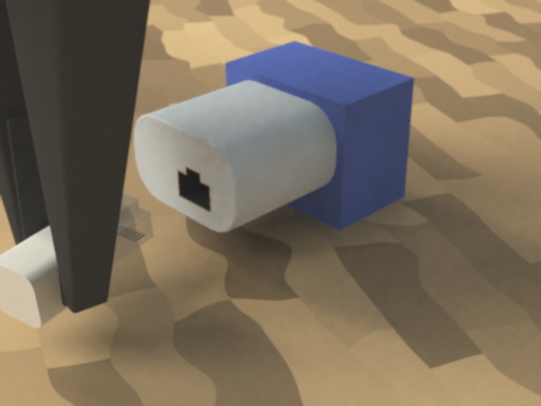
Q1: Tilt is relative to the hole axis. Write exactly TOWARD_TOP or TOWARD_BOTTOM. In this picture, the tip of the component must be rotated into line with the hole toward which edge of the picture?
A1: TOWARD_BOTTOM

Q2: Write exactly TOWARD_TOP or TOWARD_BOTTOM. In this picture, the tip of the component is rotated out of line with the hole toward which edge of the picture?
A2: TOWARD_TOP

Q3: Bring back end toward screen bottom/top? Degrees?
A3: Toward screen top, 8°

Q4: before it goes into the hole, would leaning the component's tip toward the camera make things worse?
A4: no

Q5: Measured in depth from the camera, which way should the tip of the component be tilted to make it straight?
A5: Toward the camera

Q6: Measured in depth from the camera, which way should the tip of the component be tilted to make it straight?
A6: Toward the camera
